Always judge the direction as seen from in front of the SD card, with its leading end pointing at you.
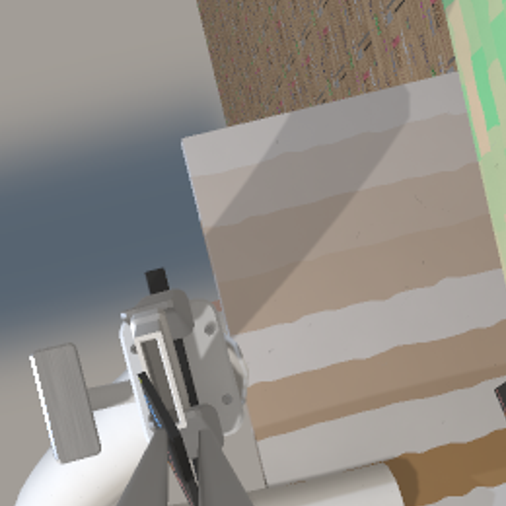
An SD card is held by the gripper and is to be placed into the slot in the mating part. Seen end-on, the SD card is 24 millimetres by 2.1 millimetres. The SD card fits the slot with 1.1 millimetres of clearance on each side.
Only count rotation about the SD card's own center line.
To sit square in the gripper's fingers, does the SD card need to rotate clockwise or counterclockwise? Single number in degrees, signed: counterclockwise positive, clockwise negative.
15
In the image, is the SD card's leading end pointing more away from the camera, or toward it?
away
